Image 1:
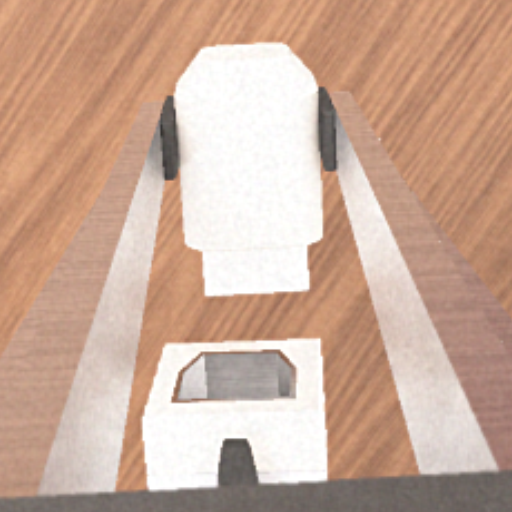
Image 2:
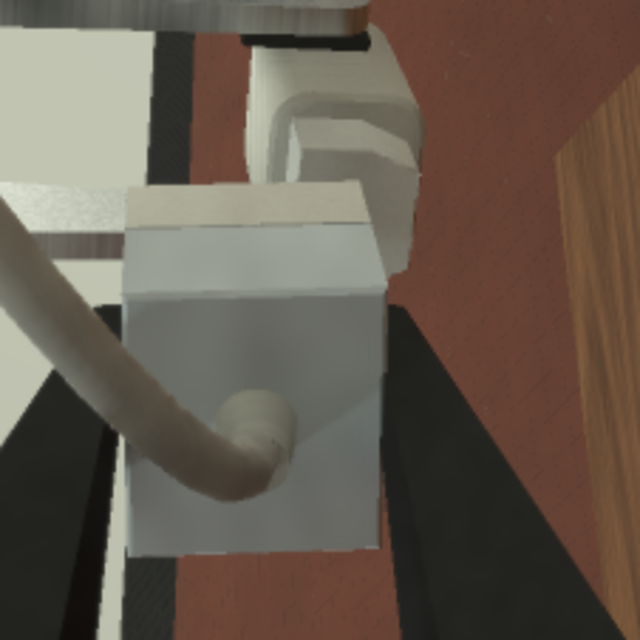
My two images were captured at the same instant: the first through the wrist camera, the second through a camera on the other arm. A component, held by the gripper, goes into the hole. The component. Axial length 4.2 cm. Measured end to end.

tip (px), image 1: (256, 275)
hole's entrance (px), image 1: (236, 374)
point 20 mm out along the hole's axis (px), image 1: (228, 265)
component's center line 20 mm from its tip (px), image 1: (250, 172)
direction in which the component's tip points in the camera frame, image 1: [0.05, 0.97, 0.23]
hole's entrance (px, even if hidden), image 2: (243, 301)
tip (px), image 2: (354, 220)
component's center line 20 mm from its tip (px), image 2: (331, 148)
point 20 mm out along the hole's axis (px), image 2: (236, 219)
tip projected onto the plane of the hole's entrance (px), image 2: (367, 270)
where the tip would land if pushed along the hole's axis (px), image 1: (260, 337)
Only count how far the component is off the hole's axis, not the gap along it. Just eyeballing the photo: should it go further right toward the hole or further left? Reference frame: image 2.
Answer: It should go further left.
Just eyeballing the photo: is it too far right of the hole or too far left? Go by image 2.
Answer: It's too far right.
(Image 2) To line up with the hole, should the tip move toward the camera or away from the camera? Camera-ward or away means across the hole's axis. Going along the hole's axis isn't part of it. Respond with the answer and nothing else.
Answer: away
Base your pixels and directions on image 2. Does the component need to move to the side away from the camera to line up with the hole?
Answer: Yes
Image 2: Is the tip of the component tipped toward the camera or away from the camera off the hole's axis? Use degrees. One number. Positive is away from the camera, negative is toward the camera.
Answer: 1
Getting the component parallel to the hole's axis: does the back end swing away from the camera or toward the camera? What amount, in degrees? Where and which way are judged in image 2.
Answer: away, 1°
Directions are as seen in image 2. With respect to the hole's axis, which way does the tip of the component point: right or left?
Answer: right
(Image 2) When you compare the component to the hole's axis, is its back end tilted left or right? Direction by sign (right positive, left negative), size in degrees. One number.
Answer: -2
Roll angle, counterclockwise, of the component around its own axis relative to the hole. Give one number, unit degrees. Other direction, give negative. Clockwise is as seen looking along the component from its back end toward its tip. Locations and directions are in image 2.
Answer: 4
